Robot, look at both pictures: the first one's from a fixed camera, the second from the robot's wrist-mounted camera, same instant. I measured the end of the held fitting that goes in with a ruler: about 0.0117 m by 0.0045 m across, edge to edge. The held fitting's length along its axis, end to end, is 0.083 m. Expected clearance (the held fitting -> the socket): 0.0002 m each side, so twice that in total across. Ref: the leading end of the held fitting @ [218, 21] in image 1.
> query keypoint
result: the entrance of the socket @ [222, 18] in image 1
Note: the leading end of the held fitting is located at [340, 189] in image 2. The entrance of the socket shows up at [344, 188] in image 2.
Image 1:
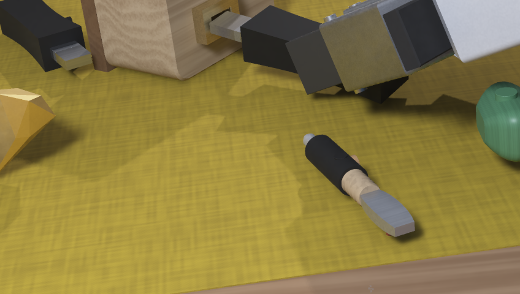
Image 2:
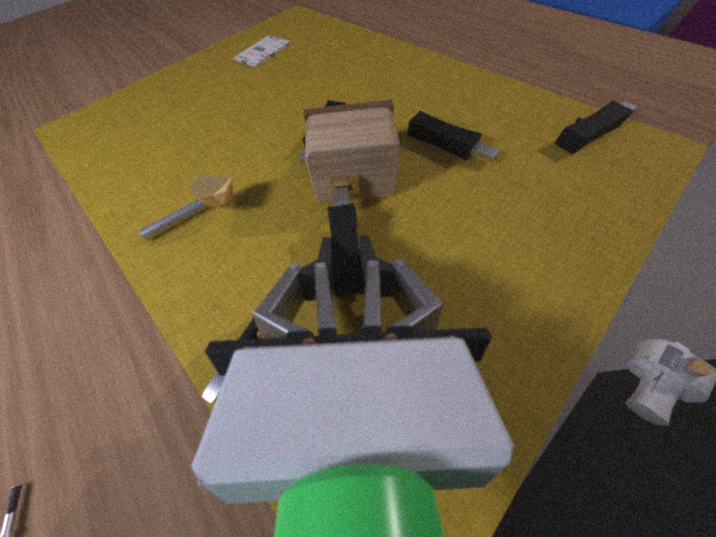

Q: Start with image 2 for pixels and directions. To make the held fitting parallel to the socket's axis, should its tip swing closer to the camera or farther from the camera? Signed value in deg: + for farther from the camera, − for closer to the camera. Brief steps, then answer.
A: Tip at [340, 189]
50 mm back along its center line: [345, 247]
If it were straight, that would be at [343, 243]
The difference has a component of 4.4 px farther from the camera
At about 0.77 px/mm, that's 4.4 / 0.77 = 5.7 mm
Its tail end leans asin(5.7 / 50) = 7° that way, so its tip points closer to the camera
Final answer: 7
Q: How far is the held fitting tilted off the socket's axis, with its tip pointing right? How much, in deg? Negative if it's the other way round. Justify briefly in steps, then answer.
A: Tip at [340, 189]
50 mm back along its center line: [345, 247]
If it were straight, that would be at [343, 243]
The difference has a component of 1.5 px right
At about 1.44 px/mm, that's 1.5 / 1.44 = 1.0 mm
Its tail end leans asin(1.0 / 50) = 1° that way, so its tip points left
Final answer: -1
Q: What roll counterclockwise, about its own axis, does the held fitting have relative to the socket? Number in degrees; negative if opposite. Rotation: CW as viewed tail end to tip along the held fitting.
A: 5
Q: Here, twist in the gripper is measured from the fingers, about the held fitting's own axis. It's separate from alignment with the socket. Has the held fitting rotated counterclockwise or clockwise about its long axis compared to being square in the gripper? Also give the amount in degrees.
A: Counterclockwise, 9°
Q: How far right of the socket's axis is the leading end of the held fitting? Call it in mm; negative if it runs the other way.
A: -3.3
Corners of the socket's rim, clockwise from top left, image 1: [211, 17], [230, 7], [232, 18], [213, 29]
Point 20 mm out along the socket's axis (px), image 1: [260, 24]
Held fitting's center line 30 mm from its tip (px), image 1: [278, 39]
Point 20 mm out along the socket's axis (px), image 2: [346, 208]
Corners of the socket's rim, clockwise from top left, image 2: [336, 186], [352, 185], [352, 190], [337, 191]
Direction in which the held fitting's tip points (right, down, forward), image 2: [-0.09, -0.93, 0.36]
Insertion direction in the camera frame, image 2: [-0.07, -0.88, 0.47]
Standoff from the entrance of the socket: 0.7 mm
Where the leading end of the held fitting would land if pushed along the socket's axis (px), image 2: [340, 189]
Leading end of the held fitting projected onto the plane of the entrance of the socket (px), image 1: [217, 21]
